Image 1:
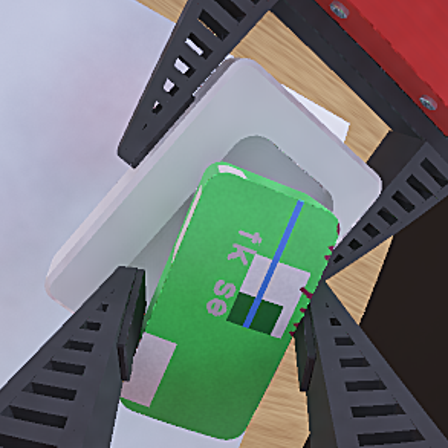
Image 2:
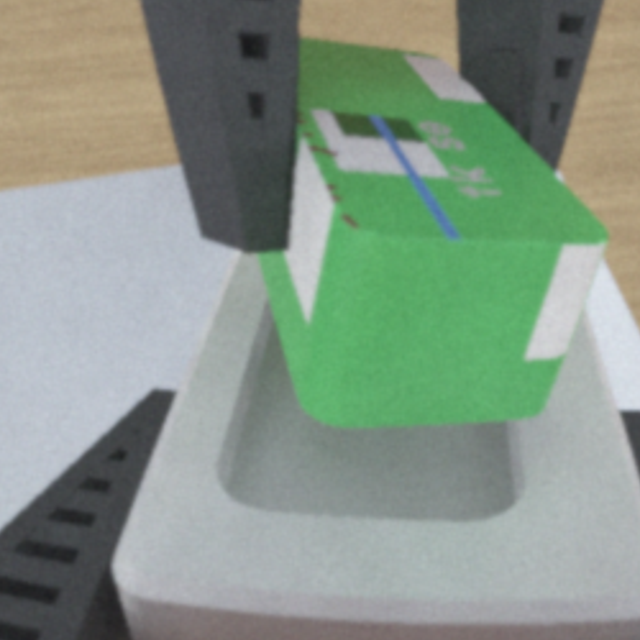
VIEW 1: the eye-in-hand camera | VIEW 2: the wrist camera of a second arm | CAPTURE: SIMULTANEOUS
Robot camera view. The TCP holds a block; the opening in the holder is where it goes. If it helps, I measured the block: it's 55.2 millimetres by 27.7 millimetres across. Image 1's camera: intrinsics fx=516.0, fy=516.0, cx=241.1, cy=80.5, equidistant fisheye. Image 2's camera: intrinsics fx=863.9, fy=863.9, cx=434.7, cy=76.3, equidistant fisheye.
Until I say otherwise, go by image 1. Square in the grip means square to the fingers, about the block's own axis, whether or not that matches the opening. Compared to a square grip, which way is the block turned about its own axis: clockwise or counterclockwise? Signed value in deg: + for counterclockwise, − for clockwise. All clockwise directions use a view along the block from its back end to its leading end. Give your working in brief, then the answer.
Across its leading end, its midline runs from (166, 263) to (275, 304)
Square in the fingers, that would run from (162, 281) to (279, 286)
So it's rolled about 19° clockwise
So: -19
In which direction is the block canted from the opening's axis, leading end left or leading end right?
Right
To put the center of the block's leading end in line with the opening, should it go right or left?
Right
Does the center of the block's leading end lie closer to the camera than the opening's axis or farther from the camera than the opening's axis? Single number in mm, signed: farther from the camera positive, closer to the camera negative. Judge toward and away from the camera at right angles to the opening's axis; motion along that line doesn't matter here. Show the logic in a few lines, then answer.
Image 1: leading end at (221, 285), opening at (220, 256)
Image 2: leading end at (369, 277), opening at (379, 349)
Let g be the gap along the axis, d the offset away from image 1's camera, and s the offset to the right in image 1
s ≈ -2.4 mm
In image 1 it looks 6.4 mm out along the axis: 0.42 g + 0.91 d + 0.02 s = 6.4
In image 2 it looks 9.1 mm out along the axis: 0.82 g + 0.29 d - 0.5 s = 9.1
Solving: g = 8.5 mm, d = 3.2 mm
So: 3.2
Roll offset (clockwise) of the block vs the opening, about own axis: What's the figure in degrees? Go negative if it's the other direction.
-18
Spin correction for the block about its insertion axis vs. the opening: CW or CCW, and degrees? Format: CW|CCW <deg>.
CW 18
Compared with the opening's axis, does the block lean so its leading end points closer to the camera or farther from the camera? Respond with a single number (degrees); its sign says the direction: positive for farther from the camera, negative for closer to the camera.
9
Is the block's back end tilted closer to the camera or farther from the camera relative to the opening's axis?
Closer
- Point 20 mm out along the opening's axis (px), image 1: (236, 292)
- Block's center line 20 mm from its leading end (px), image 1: (225, 316)
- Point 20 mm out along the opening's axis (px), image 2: (383, 209)
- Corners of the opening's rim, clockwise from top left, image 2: (286, 235), (490, 245), (531, 522), (205, 505)
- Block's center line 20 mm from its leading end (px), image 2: (404, 134)
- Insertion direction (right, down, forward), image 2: [-0.05, 0.96, 0.29]
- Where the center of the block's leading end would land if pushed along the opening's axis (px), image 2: (368, 333)
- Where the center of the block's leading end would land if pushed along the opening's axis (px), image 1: (215, 270)
